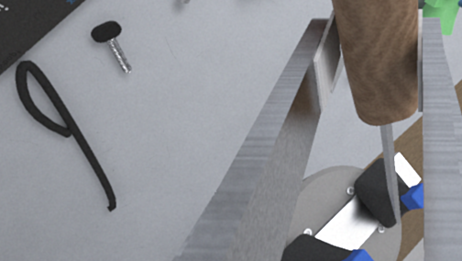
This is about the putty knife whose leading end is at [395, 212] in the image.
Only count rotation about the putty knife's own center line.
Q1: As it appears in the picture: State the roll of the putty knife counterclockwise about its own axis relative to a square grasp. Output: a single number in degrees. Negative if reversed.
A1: 17
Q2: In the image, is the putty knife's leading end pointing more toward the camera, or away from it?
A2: away
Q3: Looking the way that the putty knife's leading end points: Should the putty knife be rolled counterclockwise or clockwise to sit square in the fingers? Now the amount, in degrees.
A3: clockwise, 17°
